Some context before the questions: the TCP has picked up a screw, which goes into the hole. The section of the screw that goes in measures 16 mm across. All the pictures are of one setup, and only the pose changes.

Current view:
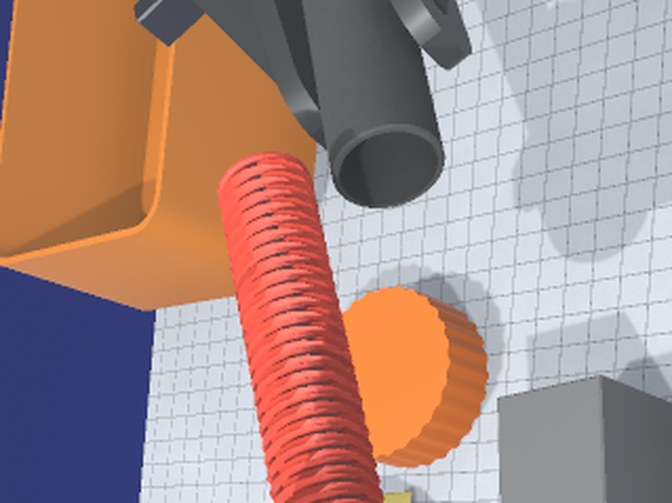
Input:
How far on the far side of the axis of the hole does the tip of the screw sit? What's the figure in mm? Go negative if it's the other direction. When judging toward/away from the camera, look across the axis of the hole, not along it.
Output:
-4.9

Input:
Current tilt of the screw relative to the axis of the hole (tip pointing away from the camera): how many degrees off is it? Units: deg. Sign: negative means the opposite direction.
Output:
0

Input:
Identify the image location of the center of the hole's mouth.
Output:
(388, 169)

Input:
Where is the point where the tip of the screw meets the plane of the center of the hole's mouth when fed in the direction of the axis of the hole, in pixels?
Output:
(262, 172)

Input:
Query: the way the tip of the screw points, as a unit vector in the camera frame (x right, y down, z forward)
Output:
[-0.15, -0.87, 0.47]

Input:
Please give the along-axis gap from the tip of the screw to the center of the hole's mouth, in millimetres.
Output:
3.0 mm

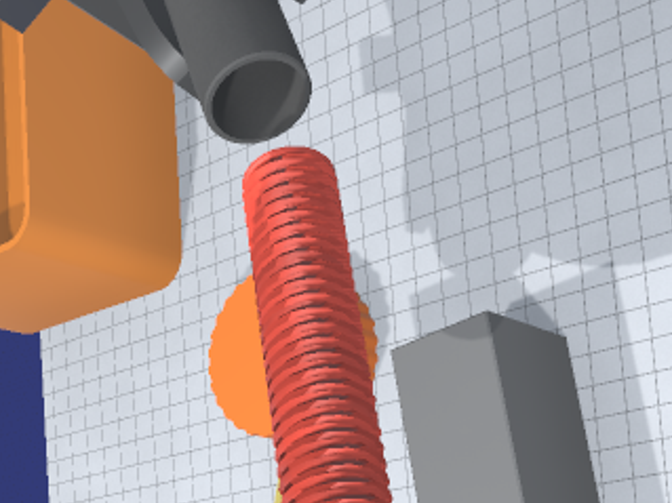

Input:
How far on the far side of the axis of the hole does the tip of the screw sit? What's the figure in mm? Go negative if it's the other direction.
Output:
0.0

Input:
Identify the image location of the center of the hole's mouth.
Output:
(258, 101)

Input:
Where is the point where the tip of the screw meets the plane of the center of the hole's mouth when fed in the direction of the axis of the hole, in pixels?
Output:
(258, 101)

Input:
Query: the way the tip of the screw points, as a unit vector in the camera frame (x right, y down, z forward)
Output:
[-0.10, -0.88, 0.46]

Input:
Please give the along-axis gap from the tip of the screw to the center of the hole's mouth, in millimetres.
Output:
19.2 mm

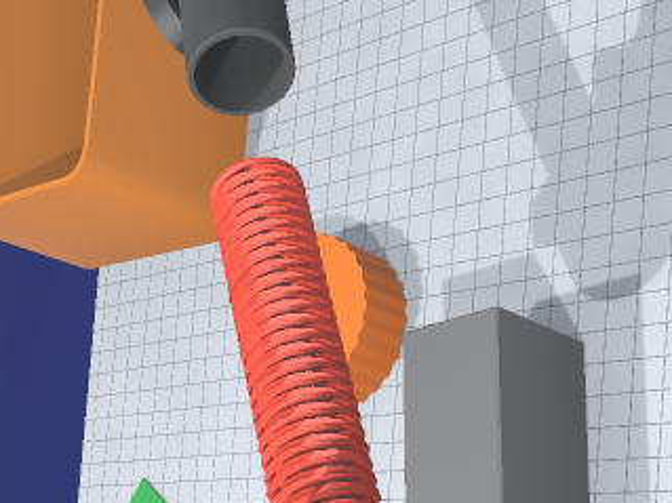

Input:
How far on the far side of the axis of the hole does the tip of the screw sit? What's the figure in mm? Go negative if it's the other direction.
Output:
-0.1

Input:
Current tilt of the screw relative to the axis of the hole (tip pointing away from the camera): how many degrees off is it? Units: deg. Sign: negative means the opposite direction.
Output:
1

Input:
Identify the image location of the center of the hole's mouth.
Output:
(241, 74)

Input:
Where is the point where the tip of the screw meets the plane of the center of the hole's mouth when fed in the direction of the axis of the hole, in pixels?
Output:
(241, 74)

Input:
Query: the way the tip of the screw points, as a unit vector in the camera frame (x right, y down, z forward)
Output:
[-0.16, -0.86, 0.48]

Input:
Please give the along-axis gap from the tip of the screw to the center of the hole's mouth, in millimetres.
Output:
27.1 mm

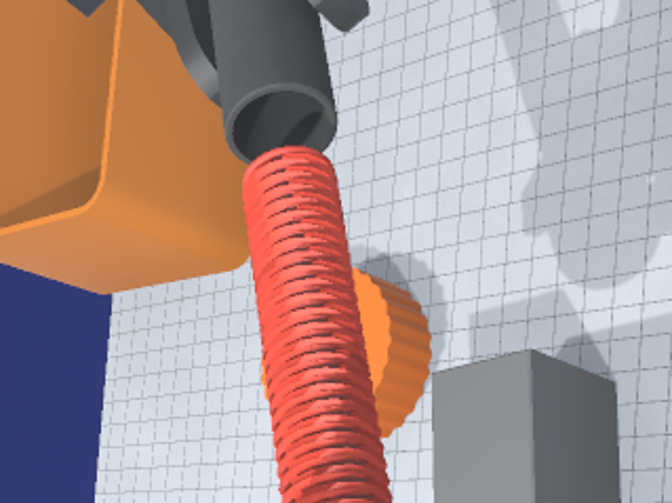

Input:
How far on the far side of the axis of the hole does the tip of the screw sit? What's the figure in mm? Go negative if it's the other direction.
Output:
0.0

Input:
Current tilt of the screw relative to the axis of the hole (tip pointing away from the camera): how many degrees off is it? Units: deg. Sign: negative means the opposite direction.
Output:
0

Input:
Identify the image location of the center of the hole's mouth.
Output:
(281, 129)

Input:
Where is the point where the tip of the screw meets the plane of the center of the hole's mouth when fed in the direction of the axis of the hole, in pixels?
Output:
(281, 129)

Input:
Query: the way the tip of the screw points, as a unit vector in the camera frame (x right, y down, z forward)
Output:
[-0.10, -0.88, 0.46]

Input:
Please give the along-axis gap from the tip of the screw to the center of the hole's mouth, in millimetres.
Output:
11.1 mm

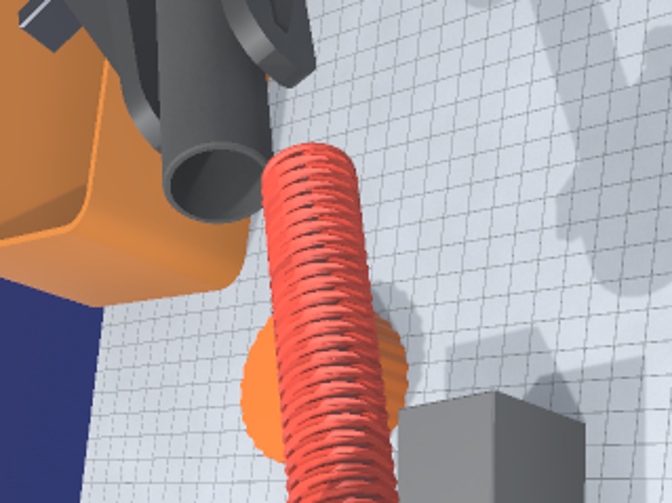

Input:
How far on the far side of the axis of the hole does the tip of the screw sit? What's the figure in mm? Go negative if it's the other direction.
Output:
-4.9

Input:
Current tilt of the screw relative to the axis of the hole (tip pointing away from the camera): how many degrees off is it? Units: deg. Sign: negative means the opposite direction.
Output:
0

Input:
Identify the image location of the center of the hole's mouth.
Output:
(219, 186)

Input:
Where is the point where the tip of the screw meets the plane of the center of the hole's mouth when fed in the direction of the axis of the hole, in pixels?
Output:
(306, 156)

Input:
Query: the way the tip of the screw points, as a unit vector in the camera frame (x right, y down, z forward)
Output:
[-0.07, -0.89, 0.46]

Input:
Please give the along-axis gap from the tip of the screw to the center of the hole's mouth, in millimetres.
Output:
4.1 mm
